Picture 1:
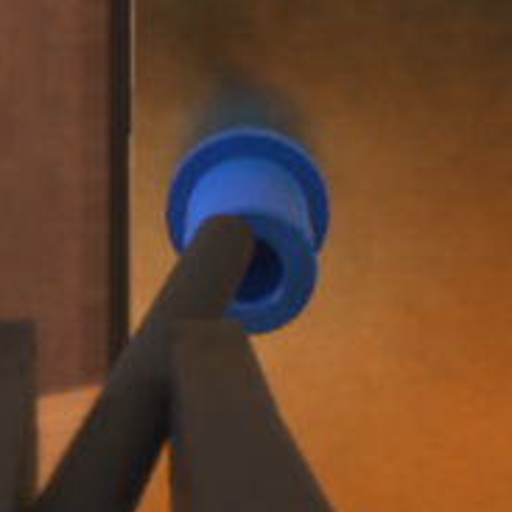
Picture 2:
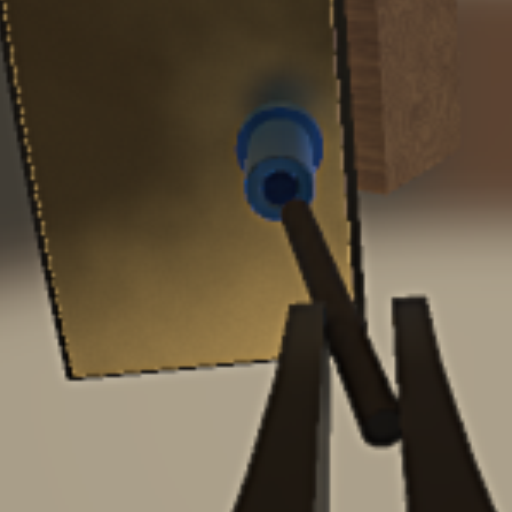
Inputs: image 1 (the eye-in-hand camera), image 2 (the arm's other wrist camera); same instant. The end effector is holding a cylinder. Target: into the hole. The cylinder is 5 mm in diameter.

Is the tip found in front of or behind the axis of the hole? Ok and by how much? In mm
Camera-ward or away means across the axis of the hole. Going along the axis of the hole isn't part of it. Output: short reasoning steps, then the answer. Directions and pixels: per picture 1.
Picture 1: tip at (224,242), hole at (249,273)
Picture 2: tip at (295,213), hole at (279,189)
Let g be the gap along the axis, d the offset away from picture 1's camera, and s the offset to the right in picture 1
s ≈ -2.0 mm
In picture 1 it looks -2.6 mm out along the axis: 0.27 g + 0.96 d + 0.02 s = -2.6
In picture 2 it looks 3.7 mm out along the axis: 0.35 g - 0.93 d + 0.12 s = 3.7
Solving: g = 2.4 mm, d = -3.3 mm
Answer: 3.3 mm in front
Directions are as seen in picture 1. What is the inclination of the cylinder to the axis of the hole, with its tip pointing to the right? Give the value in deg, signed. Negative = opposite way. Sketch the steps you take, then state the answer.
Tip at (224,242)
50 mm back along its center line: (107,465)
If it were straight, that would be at (223,468)
The difference has a component of 115.9 px to the left
At about 17.82 px/mm, that's 115.9 / 17.82 = 6.5 mm
Its back end leans asin(6.5 / 50) = 7° that way, so its tip points to the right
Answer: 7
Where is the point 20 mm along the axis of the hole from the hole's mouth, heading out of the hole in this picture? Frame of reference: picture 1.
(253,347)
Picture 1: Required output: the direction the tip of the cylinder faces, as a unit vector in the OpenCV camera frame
[0.19, -0.33, 0.92]
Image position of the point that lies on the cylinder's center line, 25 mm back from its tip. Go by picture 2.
(322,278)
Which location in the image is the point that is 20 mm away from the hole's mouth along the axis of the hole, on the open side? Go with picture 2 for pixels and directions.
(280,239)
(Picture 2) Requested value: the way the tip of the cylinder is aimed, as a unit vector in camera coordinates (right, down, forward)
[-0.22, -0.48, 0.85]
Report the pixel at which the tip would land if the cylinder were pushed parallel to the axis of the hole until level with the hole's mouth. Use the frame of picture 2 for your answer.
(295,207)
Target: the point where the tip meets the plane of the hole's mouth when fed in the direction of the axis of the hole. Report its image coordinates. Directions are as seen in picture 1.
(224,234)
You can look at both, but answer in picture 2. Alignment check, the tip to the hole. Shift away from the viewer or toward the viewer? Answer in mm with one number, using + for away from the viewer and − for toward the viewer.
-3.1
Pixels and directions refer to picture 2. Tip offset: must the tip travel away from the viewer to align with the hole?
no
